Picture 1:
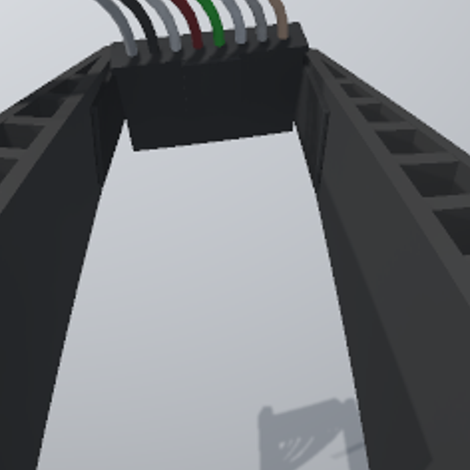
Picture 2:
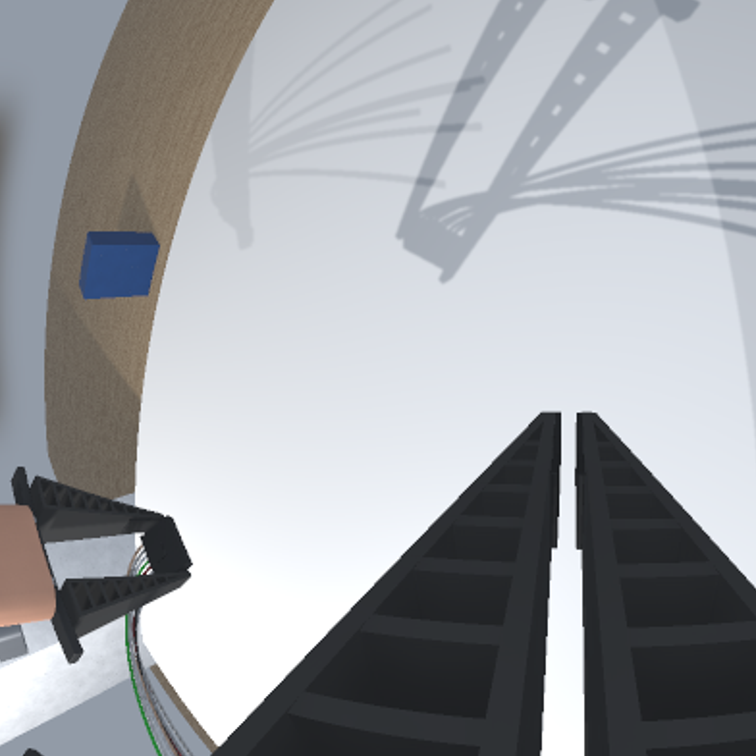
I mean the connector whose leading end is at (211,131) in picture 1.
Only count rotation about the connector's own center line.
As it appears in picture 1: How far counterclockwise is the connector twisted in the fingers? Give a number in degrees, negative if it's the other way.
9
